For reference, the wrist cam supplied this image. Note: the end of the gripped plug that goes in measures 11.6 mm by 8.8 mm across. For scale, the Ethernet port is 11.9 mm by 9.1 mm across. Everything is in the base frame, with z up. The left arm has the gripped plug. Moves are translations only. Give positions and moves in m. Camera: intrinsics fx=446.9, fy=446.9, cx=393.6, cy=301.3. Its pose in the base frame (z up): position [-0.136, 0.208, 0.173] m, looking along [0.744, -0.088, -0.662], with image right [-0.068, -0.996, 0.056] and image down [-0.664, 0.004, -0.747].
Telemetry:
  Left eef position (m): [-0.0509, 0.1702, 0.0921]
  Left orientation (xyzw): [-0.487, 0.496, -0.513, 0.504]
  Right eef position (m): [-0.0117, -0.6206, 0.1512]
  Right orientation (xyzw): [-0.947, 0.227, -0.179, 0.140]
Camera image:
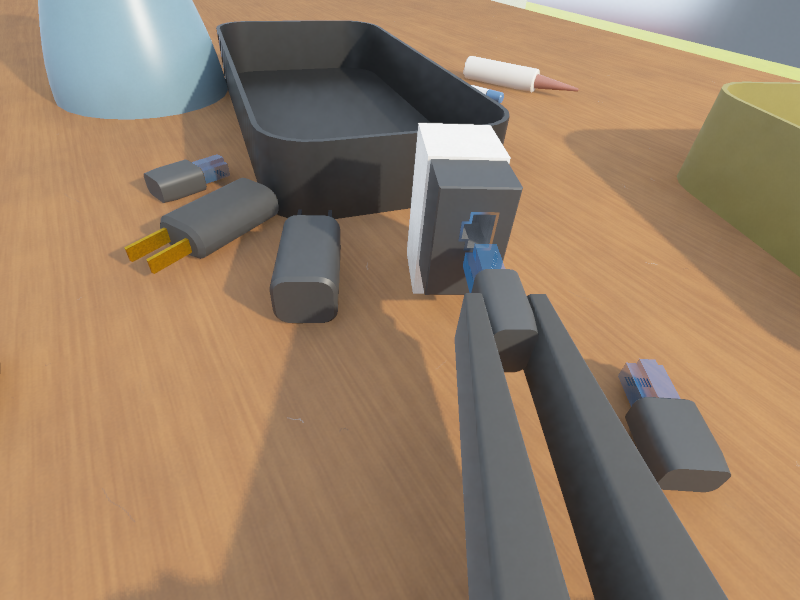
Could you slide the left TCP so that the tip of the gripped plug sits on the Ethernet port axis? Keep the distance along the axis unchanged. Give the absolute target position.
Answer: [-0.0509, 0.1706, 0.0988]
